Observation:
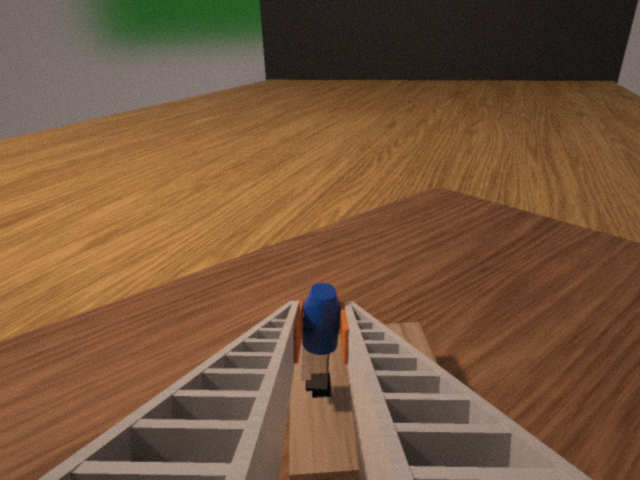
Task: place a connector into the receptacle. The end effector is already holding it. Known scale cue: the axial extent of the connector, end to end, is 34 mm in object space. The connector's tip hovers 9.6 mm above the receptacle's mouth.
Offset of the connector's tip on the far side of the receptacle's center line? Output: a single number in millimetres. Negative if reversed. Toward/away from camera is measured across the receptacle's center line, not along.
-6

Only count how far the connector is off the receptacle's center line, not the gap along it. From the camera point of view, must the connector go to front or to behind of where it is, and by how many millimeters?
To behind, 6 mm

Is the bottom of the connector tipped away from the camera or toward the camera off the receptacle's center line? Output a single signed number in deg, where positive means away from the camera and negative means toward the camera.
-3

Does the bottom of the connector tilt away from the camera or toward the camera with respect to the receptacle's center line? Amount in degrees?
toward, 3°

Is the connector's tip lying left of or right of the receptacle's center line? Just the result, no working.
left

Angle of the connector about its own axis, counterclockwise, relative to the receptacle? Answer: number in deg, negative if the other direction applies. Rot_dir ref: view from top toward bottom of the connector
-4
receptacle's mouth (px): [321, 384]
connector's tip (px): [317, 377]
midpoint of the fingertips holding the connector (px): [321, 315]
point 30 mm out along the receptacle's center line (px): [318, 317]
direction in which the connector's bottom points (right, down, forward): [-0.06, 0.92, 0.38]
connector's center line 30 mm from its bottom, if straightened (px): [313, 304]
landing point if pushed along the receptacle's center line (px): [318, 398]
